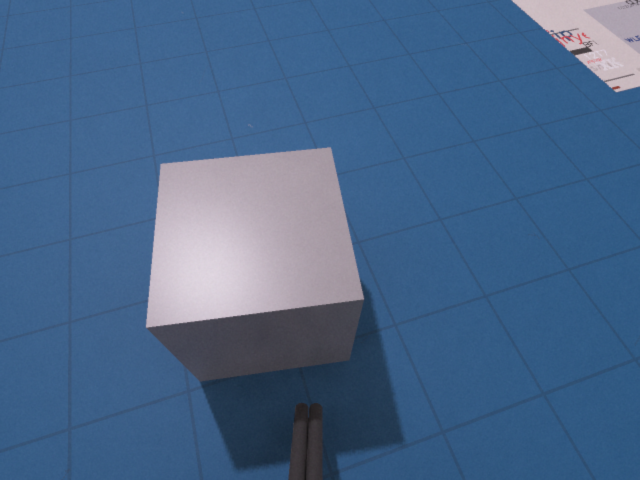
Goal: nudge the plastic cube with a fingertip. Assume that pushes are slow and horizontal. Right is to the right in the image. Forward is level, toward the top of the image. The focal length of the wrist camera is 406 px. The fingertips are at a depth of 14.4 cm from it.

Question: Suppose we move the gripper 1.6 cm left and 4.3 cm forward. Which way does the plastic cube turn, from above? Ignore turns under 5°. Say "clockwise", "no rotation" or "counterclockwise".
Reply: no rotation

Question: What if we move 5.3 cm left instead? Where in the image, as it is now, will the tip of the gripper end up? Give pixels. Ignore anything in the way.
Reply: (158, 419)

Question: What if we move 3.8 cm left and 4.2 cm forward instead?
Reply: (216, 307)

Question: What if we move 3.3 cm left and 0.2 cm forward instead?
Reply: (217, 413)
